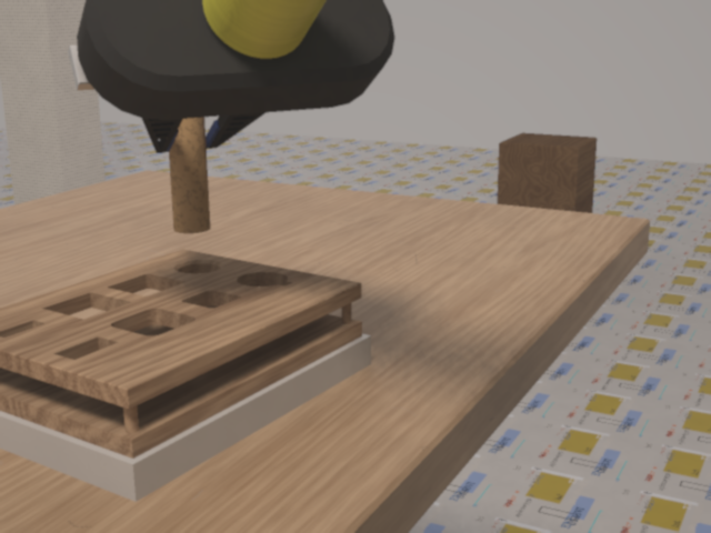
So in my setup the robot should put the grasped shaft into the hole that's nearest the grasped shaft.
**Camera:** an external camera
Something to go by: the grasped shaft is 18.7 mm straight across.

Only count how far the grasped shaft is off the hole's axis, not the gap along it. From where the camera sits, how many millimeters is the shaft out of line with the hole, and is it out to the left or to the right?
2 mm, to the left

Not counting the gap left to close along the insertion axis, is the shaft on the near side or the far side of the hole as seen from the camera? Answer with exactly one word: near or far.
near
